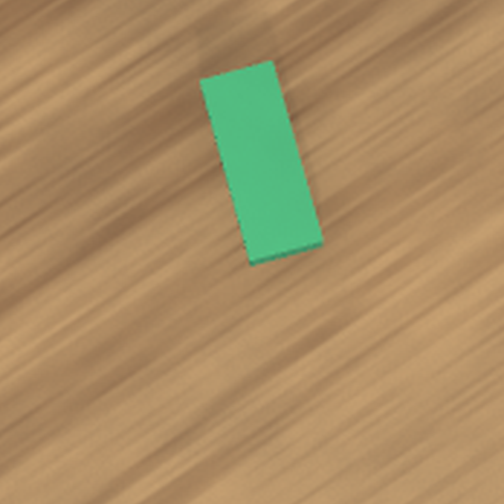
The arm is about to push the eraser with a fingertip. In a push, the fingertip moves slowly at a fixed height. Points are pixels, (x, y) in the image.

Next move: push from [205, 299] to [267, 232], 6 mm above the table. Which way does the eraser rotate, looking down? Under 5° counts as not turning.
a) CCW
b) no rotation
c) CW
a
